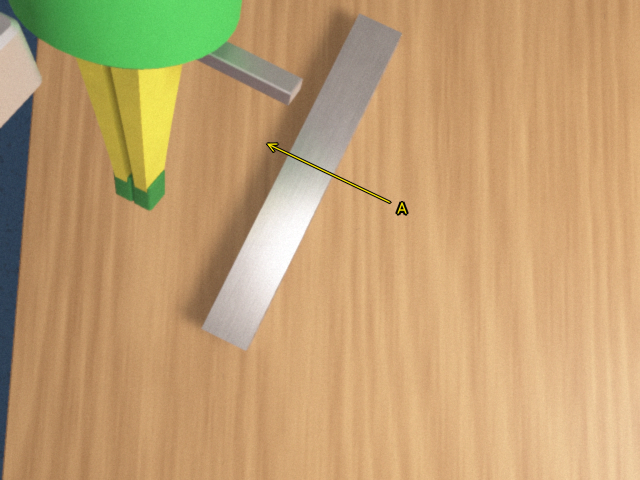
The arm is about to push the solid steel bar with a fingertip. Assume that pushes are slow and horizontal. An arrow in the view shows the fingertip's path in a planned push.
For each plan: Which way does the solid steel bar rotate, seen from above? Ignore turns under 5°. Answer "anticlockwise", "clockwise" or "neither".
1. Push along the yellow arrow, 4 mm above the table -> anticlockwise
